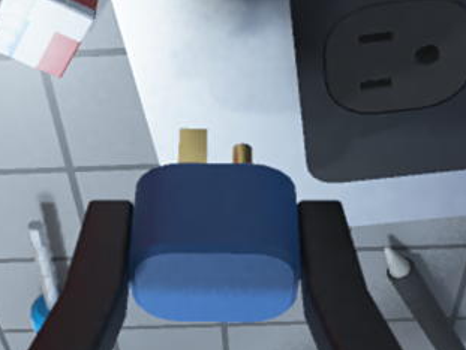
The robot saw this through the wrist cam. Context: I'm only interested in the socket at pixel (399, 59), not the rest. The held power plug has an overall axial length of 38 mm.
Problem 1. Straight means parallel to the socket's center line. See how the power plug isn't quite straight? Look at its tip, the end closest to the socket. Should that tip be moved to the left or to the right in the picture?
Left
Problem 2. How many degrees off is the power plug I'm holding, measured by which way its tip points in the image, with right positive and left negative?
2°
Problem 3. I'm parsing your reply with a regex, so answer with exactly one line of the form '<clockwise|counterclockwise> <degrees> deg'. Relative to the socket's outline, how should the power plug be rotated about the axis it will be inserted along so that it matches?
counterclockwise 9 deg
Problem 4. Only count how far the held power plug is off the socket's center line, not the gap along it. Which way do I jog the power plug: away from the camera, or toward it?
toward
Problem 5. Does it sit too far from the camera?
Yes.
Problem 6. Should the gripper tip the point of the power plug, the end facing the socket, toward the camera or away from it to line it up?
Away from it
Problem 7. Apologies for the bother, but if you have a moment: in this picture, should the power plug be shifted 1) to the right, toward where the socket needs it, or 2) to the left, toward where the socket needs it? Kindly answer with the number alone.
1
